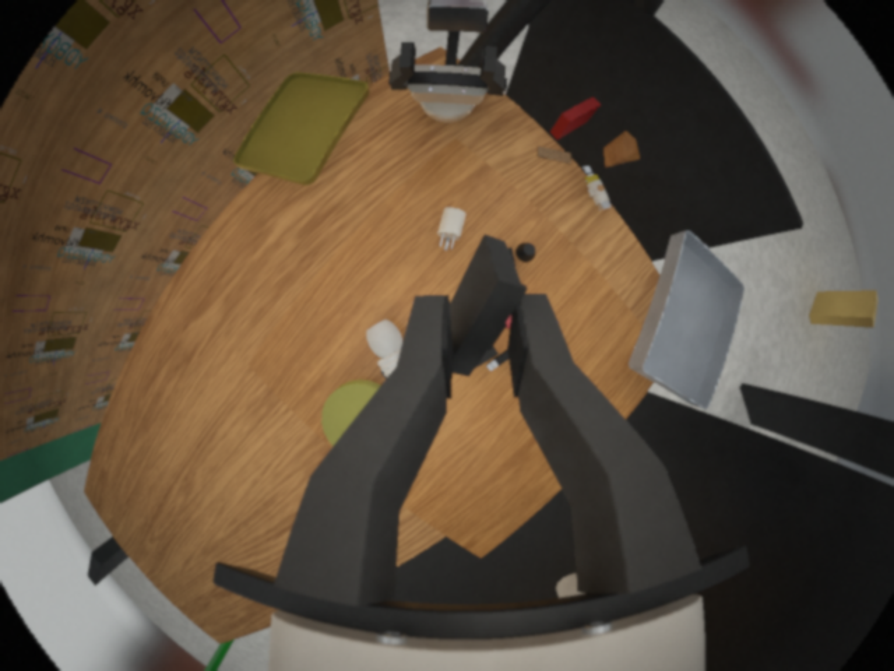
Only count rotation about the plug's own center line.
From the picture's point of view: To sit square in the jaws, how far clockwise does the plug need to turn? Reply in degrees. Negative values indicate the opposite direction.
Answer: -24
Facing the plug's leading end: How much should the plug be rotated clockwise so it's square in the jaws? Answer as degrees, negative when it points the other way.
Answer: 24
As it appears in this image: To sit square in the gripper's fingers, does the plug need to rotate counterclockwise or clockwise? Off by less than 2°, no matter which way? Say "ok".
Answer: counterclockwise
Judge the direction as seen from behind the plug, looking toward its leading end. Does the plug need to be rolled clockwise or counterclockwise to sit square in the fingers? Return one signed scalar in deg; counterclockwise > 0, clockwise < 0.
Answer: 24
